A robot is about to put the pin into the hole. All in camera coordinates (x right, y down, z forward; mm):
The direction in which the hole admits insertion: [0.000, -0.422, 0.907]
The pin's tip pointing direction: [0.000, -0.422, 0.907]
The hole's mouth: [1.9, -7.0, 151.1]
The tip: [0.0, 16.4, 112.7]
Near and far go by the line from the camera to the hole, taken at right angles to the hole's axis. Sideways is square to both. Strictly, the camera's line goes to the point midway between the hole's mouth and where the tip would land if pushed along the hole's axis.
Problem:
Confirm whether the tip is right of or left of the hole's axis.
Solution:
Left
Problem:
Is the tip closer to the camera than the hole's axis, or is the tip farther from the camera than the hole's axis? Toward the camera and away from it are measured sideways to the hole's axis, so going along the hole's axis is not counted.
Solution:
Farther
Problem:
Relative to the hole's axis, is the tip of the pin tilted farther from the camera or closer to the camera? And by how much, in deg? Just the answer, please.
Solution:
0°
